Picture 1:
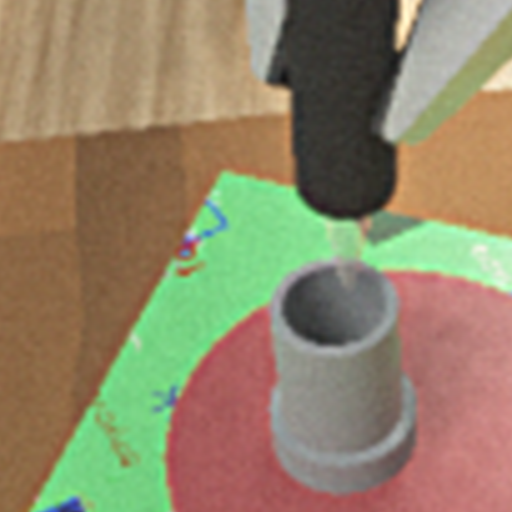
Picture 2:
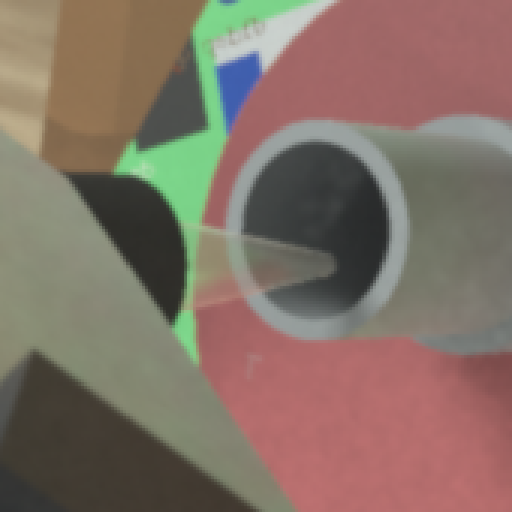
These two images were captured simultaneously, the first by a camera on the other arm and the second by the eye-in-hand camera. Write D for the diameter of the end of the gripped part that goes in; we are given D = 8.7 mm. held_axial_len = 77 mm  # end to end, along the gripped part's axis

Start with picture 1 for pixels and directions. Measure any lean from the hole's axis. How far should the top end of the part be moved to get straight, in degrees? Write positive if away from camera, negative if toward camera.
+5°

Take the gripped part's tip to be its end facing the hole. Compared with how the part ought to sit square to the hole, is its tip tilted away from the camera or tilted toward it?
Away from the camera

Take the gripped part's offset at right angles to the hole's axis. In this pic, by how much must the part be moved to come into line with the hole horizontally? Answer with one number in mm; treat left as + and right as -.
+2.4 mm

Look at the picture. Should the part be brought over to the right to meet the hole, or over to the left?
left

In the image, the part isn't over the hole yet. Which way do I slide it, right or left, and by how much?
Left, 2.4 mm

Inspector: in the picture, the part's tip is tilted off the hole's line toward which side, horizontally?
Left

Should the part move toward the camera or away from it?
toward
